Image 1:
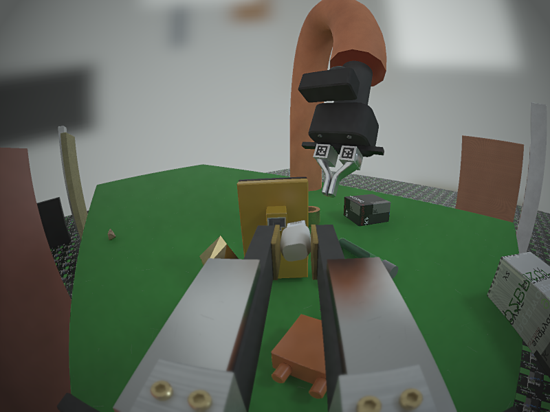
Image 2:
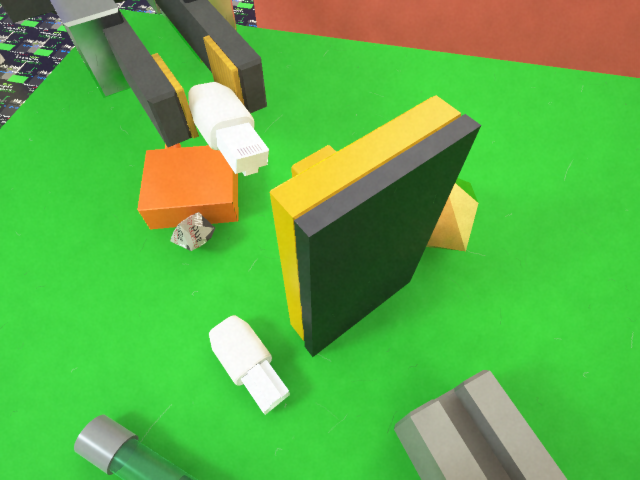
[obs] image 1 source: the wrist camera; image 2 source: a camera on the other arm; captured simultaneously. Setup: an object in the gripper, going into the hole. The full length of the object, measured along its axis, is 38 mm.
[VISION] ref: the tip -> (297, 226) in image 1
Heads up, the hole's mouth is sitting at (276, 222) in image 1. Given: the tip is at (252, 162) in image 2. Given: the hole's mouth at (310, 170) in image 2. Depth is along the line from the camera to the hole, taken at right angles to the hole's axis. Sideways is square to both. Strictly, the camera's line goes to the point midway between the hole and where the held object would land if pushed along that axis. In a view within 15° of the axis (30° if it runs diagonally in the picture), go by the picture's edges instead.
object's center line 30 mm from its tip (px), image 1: (295, 246)
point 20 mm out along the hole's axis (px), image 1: (276, 233)
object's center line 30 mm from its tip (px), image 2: (214, 108)
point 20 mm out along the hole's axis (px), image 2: (275, 135)
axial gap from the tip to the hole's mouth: 12.8 mm
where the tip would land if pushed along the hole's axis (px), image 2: (275, 186)
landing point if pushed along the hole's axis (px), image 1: (295, 219)
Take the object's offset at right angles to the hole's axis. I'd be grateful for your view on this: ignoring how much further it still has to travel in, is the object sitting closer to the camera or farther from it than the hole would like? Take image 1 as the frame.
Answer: closer
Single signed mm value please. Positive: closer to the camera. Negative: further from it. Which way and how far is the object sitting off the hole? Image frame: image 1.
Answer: 0.9
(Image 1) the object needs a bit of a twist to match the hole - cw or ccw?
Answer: cw
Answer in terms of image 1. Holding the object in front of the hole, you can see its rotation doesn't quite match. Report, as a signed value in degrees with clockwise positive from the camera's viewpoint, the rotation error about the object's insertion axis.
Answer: -11 degrees
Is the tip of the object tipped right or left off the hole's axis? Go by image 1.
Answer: right
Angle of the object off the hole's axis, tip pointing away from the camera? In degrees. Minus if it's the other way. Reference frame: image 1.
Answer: +1
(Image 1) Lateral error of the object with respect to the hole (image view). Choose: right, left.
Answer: Right
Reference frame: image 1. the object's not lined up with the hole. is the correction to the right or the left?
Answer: to the left
